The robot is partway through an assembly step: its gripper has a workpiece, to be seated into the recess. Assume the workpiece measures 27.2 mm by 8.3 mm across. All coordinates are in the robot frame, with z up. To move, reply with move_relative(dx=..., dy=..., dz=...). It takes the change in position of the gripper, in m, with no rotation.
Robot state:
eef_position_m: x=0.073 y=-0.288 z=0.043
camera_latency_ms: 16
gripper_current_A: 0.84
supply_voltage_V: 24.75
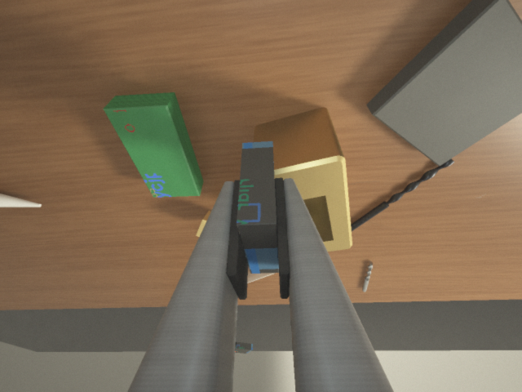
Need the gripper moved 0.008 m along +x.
move_relative(dx=0.008, dy=0.000, dz=0.000)
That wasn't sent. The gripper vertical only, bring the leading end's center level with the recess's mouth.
move_relative(dx=0.000, dy=0.000, dz=-0.001)
